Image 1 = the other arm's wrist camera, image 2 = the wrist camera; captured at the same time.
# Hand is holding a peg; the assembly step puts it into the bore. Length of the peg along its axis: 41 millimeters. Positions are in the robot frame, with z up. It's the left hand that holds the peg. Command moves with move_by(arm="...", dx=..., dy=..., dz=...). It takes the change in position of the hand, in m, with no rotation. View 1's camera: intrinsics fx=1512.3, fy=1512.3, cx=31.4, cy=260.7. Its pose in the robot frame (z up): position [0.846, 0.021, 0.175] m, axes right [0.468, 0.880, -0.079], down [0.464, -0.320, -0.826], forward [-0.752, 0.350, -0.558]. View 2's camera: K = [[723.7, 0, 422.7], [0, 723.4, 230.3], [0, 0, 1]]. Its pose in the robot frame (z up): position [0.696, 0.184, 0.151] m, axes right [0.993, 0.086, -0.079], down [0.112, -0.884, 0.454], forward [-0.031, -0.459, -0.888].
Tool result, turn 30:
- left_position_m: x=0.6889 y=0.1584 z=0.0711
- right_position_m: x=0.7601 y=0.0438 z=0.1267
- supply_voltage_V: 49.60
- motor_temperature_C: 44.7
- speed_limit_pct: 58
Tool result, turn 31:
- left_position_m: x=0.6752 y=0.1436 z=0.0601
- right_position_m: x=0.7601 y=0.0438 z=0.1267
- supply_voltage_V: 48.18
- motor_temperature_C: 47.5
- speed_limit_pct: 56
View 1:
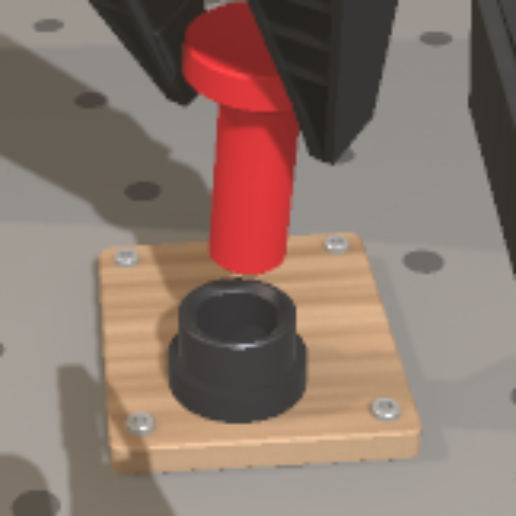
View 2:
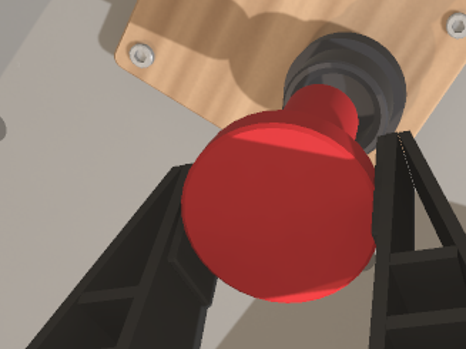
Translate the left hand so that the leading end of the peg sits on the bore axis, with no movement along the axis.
move_by(arm="left", dx=0.0004, dy=-0.0023, dz=0.0000)
